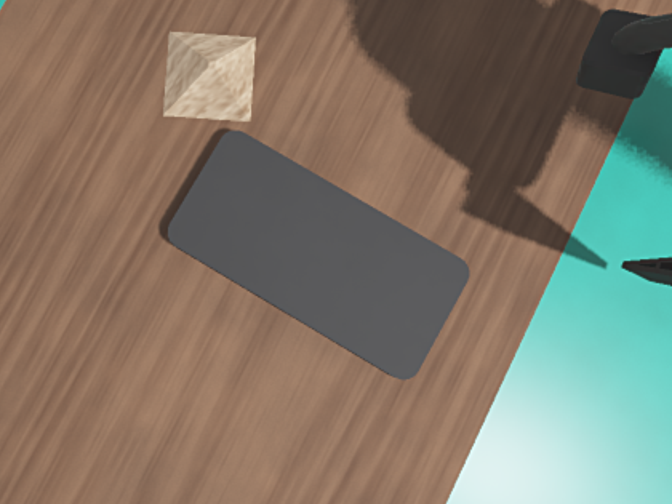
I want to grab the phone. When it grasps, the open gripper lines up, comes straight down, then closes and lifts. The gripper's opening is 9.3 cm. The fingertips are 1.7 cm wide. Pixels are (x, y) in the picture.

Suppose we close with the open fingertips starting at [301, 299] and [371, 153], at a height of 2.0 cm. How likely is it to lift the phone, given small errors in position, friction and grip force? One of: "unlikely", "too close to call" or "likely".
unlikely
